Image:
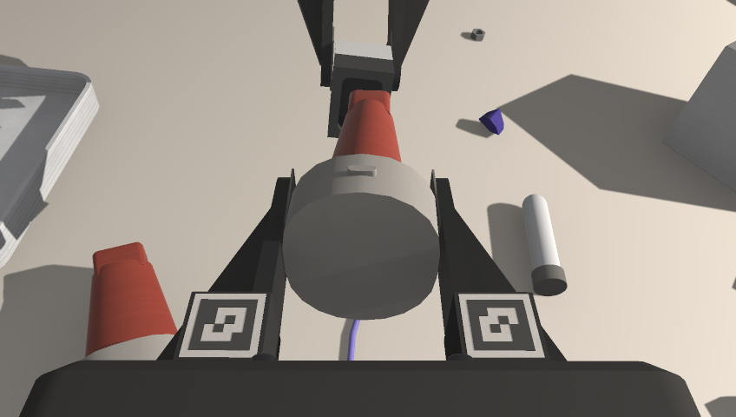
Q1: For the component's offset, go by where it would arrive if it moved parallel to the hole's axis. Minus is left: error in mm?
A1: 3.4 mm

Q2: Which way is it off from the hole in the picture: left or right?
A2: Right

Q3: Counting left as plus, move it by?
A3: 3.4 mm

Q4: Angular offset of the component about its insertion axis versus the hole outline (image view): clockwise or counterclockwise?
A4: counterclockwise

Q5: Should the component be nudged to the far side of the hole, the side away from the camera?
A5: No

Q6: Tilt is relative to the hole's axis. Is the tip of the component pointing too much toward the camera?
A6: Yes

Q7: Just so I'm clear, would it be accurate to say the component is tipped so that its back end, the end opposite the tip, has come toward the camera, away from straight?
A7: No

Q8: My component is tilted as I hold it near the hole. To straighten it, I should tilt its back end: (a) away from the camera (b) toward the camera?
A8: b

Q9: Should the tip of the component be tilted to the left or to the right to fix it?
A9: The tip should be tilted to the left.
